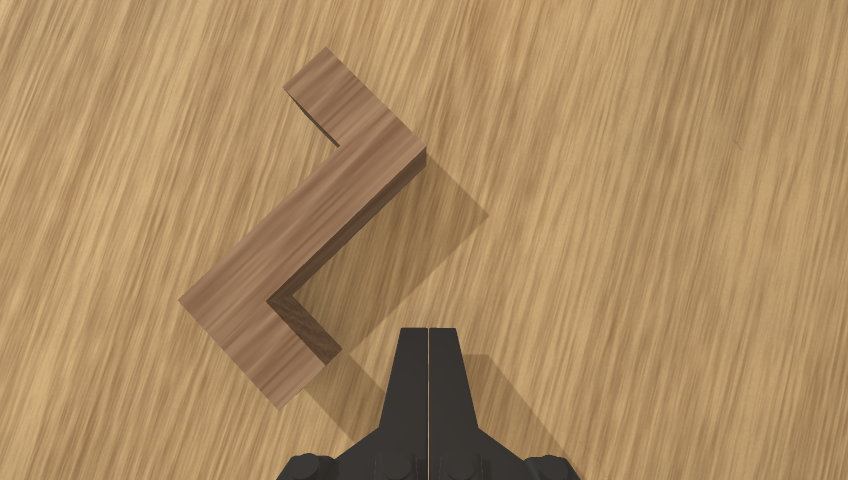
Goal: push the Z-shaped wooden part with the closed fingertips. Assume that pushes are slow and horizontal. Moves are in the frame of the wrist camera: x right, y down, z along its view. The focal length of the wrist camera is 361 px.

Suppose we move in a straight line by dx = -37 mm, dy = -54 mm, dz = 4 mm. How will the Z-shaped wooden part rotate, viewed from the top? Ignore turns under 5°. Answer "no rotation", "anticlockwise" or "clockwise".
anticlockwise

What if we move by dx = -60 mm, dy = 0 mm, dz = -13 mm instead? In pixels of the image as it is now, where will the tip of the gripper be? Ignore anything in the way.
(189, 358)
